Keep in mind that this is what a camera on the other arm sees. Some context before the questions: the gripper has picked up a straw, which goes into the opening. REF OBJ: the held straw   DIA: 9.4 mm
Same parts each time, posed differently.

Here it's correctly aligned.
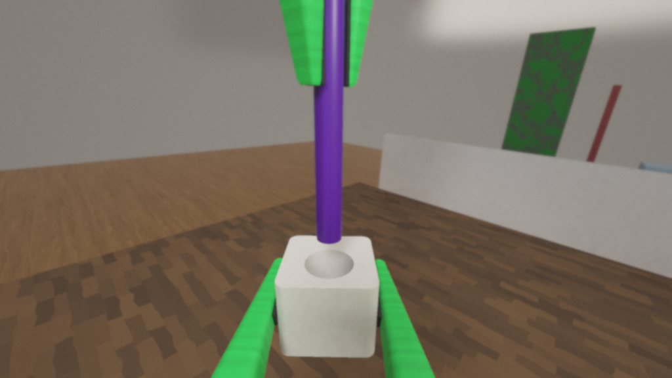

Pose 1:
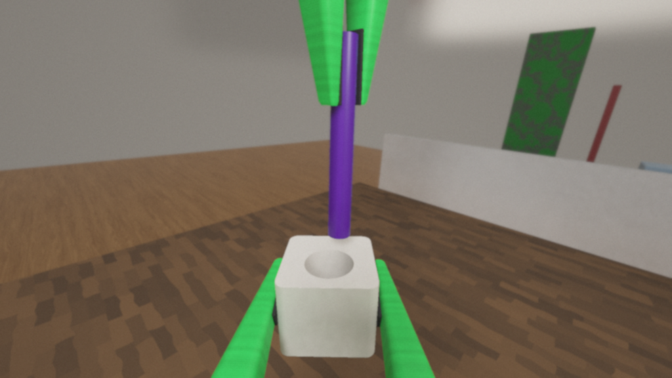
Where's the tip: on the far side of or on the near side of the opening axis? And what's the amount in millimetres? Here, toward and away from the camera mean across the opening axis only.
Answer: 14 mm to the far side
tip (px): (339, 234)
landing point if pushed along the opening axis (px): (338, 244)

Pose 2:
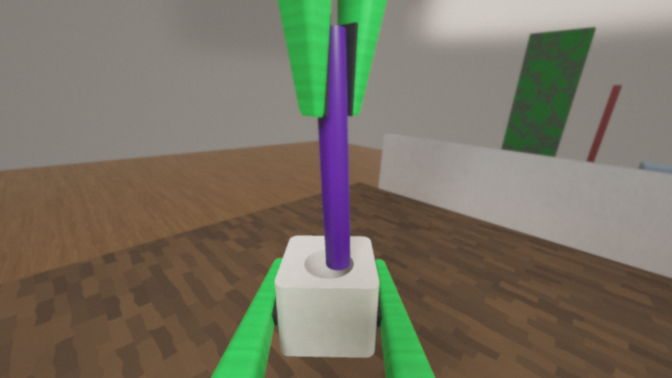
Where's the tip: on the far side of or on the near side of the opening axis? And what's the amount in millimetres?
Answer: 3 mm to the near side
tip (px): (338, 262)
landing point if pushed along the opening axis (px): (338, 268)

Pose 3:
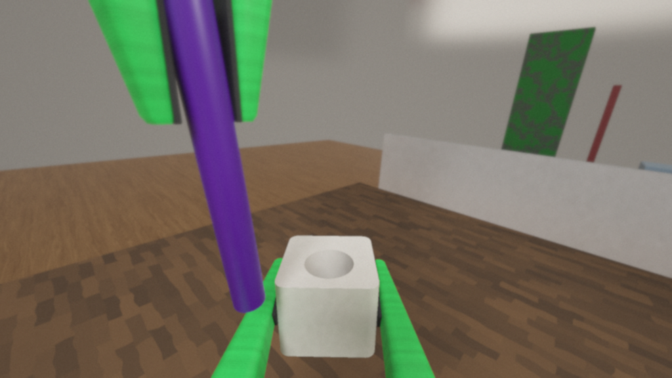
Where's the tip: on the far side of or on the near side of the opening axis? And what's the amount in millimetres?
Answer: 18 mm to the near side
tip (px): (249, 299)
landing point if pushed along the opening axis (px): (250, 306)

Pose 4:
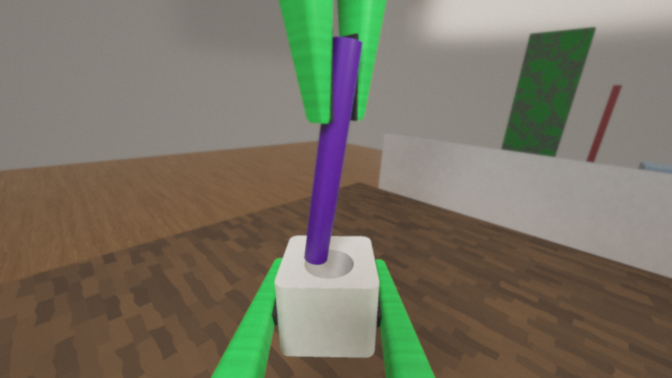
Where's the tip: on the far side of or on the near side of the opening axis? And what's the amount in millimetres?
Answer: 3 mm to the far side
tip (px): (315, 257)
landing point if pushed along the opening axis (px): (315, 259)

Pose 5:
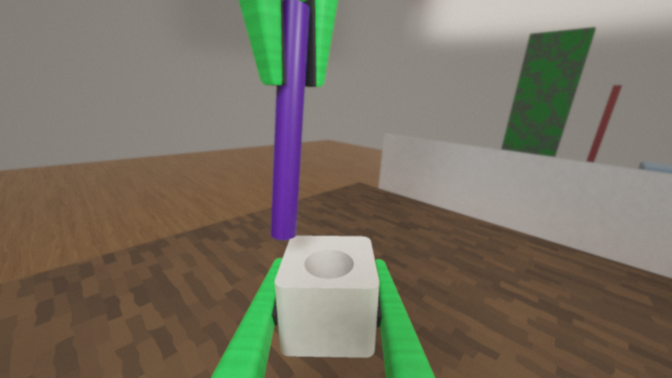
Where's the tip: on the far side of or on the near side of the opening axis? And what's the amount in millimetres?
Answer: 3 mm to the far side
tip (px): (283, 234)
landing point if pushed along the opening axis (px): (285, 261)

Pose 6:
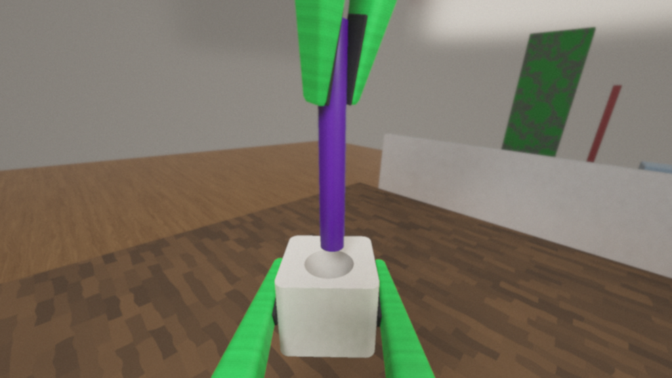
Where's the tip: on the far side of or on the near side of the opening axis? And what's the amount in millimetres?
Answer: 3 mm to the far side
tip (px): (332, 245)
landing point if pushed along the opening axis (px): (332, 258)
